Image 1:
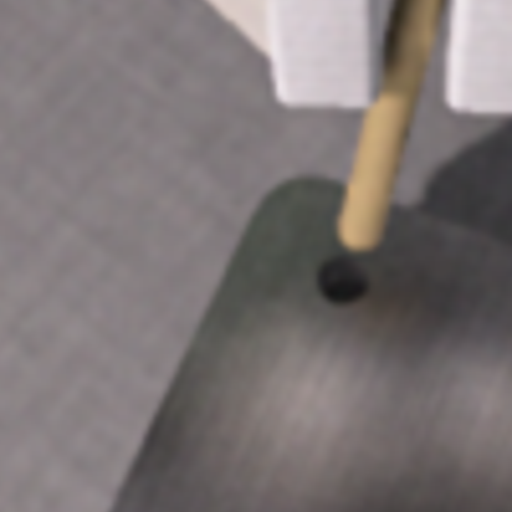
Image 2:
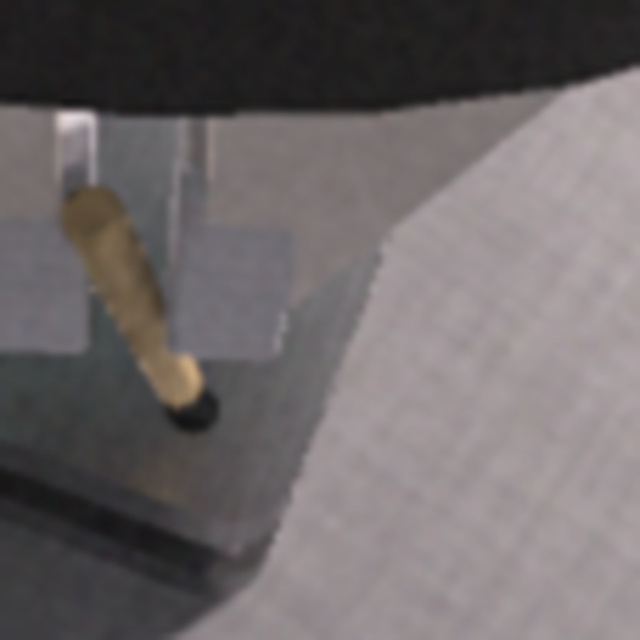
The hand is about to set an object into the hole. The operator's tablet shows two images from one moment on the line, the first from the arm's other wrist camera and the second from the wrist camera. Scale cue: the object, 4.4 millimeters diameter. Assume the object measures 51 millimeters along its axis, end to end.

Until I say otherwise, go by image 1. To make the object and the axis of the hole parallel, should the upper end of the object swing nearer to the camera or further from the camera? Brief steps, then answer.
Tip at [359, 235]
30 mm back along its center line: [411, 30]
If it were straight, that would be at [349, 96]
The difference has a component of 67.8 px further from the camera
At about 10.02 px/mm, that's 67.8 / 10.02 = 6.8 mm
Its upper end leans asin(6.8 / 30) = 13° that way, so its tip points nearer to the camera
Answer: nearer
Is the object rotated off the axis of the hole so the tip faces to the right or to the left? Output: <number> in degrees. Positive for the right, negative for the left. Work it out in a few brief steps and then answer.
Tip at [359, 235]
30 mm back along its center line: [411, 30]
If it were straight, that would be at [349, 96]
The difference has a component of 69.3 px to the right
At about 11.64 px/mm, that's 69.3 / 11.64 = 6.0 mm
Its upper end leans asin(6.0 / 30) = 12° that way, so its tip points to the left
Answer: -12
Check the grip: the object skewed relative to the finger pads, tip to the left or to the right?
left
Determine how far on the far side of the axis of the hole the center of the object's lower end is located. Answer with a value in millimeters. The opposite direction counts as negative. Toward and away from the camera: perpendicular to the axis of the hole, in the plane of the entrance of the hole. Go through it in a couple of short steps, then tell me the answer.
Image 1: tip at [359, 235], hole at [342, 280]
Image 2: tip at [178, 385], hole at [192, 409]
Let g be the gap along the axis, d the offset away from image 1's camera, and s the offset to the right in image 1
s ≈ 2.2 mm
In image 1 it looks 4.4 mm out along the axis: 0.36 g + 0.93 d - 0.02 s = 4.4
In image 2 it looks 2.1 mm out along the axis: 0.45 g - 0.86 d - 0.23 s = 2.1
Solving: g = 8.6 mm, d = 1.5 mm
Answer: 1.5
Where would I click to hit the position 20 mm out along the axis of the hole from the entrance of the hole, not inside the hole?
[334, 205]
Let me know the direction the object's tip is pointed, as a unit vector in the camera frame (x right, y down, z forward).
[-0.16, 0.59, 0.79]
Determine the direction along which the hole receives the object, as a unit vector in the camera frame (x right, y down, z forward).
[0.02, 0.39, 0.92]
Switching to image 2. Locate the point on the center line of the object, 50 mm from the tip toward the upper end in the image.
[92, 217]
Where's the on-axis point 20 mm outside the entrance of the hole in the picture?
[207, 313]
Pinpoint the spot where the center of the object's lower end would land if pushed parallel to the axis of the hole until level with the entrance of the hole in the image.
[173, 423]
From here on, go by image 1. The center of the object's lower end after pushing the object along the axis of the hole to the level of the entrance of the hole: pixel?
[361, 266]
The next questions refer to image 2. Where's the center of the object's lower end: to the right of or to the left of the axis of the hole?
left
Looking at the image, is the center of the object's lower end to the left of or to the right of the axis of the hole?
left
